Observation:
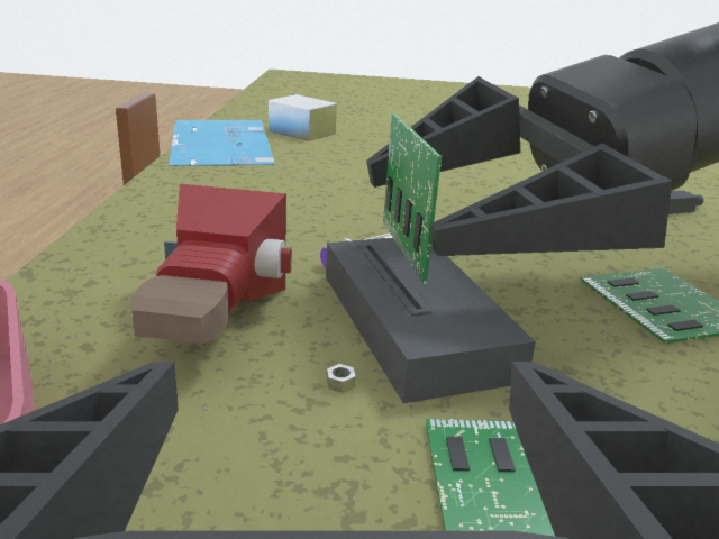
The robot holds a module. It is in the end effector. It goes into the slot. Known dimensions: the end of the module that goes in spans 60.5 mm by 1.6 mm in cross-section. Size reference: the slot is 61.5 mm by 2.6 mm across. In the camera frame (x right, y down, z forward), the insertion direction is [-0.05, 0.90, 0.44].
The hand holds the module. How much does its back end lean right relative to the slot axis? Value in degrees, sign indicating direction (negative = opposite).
0.4
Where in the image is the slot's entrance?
[391, 274]
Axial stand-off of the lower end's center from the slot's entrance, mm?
8.6 mm
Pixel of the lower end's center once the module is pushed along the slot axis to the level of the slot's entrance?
[401, 268]
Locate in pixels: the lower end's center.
[402, 250]
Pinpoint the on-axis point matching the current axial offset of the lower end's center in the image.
[393, 256]
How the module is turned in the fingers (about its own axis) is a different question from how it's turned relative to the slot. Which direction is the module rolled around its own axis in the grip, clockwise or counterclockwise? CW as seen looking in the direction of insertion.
Clockwise
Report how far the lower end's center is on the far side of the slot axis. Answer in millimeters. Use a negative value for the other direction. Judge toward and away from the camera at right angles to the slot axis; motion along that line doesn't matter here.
6.4
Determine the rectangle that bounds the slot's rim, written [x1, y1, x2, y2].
[365, 245, 422, 309]
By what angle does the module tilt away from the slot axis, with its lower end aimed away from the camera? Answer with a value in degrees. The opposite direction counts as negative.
1.0
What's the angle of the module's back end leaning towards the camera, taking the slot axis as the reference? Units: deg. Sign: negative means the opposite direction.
1.0
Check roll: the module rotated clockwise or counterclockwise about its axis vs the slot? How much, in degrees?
5.2° clockwise
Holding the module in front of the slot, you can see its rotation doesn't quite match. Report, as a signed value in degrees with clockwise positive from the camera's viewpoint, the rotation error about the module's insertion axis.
+5.2 degrees
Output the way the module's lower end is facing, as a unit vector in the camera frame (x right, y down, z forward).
[-0.06, 0.89, 0.45]
